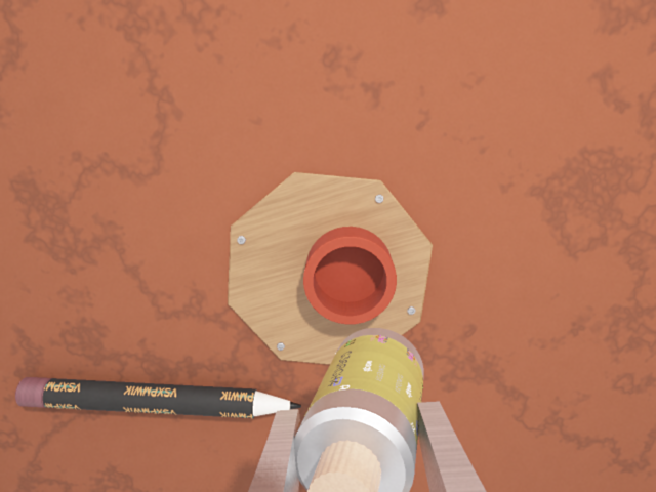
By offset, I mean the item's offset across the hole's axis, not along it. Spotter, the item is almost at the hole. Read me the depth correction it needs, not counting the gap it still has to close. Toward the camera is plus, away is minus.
+10.2 mm

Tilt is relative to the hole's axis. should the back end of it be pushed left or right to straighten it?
right

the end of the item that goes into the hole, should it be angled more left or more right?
left

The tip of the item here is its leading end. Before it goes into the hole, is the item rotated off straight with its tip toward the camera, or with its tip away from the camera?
It's rotated with its tip away from the camera.

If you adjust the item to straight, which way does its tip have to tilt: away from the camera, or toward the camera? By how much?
Toward the camera, 4.0 degrees

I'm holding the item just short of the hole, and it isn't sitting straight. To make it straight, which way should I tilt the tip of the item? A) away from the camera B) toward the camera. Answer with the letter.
B

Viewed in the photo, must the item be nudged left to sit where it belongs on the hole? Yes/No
Yes

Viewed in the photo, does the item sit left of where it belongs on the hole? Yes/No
No

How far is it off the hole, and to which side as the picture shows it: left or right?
7.5 mm to the right
